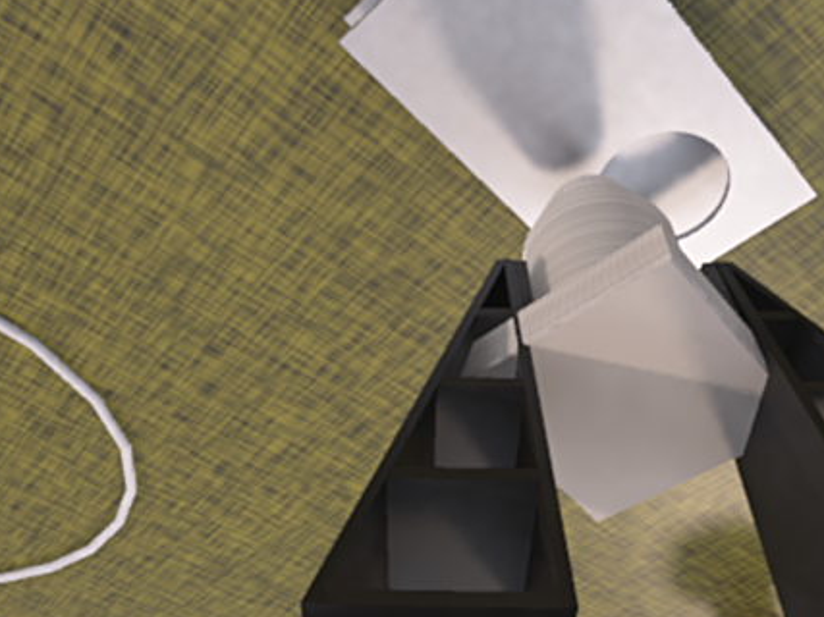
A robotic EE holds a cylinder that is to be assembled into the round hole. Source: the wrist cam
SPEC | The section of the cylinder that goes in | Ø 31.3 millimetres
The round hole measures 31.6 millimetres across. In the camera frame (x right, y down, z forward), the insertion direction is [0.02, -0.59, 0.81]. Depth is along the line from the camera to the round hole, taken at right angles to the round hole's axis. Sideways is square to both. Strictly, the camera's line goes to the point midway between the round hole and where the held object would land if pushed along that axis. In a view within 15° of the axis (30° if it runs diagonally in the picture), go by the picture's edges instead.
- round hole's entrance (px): (661, 191)
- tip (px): (589, 210)
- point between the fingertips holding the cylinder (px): (606, 297)
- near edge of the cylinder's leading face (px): (576, 176)
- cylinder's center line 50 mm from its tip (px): (619, 354)
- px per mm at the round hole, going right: 4.5
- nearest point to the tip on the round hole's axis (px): (671, 213)
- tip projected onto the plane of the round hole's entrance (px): (583, 188)
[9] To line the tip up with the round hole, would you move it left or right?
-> right
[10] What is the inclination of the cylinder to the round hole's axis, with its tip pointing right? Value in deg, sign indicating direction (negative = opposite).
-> 2
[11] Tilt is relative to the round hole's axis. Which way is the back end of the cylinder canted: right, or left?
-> It's canted left.
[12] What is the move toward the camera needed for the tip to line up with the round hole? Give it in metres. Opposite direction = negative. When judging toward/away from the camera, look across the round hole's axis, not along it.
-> -0.008
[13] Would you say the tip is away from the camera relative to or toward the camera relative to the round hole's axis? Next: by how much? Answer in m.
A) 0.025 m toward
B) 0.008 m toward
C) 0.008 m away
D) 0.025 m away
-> B
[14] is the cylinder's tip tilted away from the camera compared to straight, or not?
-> yes
